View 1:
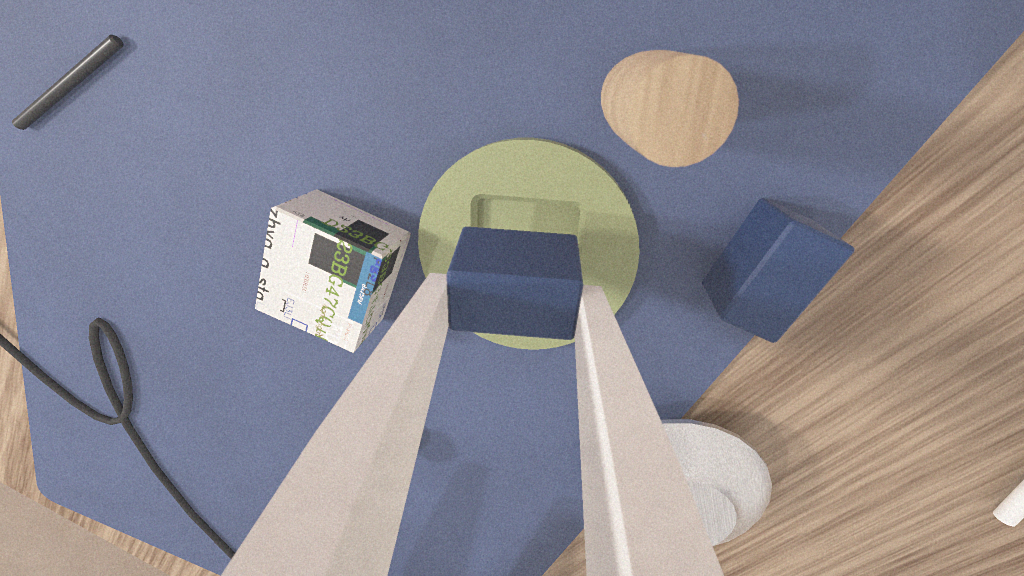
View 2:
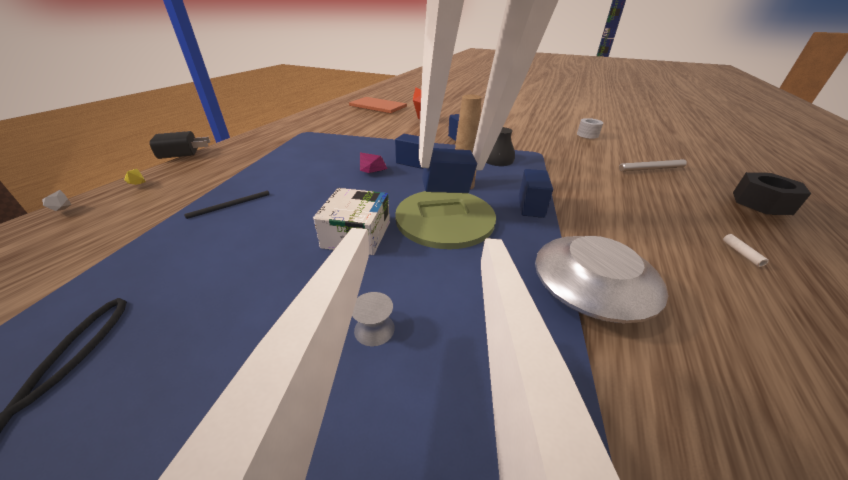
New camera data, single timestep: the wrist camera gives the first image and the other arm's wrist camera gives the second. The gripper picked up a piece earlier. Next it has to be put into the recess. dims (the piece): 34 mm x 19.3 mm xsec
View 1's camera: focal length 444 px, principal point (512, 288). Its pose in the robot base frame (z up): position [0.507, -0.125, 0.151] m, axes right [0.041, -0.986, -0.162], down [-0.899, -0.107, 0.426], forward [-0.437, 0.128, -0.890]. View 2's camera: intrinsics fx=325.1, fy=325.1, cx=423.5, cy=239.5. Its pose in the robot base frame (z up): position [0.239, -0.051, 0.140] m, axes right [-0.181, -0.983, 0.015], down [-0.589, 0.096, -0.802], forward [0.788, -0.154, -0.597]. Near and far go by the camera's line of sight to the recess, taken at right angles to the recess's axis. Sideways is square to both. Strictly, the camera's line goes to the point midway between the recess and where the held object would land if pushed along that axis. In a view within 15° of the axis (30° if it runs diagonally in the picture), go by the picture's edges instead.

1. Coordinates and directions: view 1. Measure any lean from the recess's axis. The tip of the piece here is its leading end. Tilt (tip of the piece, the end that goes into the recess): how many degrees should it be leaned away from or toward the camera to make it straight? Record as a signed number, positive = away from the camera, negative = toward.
6°

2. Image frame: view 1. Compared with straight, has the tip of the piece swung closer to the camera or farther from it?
closer

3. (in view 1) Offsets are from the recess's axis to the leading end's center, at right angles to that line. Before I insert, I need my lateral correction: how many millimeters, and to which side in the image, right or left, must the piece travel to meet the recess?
0.7 mm, left

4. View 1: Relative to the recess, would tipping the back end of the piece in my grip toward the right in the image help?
No

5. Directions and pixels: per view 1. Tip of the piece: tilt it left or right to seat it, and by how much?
Right by 8°

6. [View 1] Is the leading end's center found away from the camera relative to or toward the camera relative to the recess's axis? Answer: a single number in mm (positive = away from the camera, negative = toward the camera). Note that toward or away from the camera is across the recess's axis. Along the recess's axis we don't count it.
1.1

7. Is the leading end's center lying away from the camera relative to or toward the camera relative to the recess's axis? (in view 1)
Away
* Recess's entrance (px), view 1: (526, 232)
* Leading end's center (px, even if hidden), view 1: (518, 257)
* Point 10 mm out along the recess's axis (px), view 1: (521, 242)
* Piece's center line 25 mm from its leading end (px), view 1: (513, 305)
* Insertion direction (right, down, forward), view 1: [0.16, -0.43, 0.89]
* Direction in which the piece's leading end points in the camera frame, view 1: [0.06, -0.56, 0.83]
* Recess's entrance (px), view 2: (443, 207)
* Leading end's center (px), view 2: (445, 186)
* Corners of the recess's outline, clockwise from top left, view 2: (419, 202), (460, 199), (467, 212), (423, 216)
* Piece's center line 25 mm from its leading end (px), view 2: (451, 156)
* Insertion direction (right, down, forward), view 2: [-0.01, 0.80, 0.60]
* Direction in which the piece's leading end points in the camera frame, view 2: [-0.14, 0.72, 0.68]
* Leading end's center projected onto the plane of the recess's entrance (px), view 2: (443, 208)
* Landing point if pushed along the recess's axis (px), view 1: (526, 236)
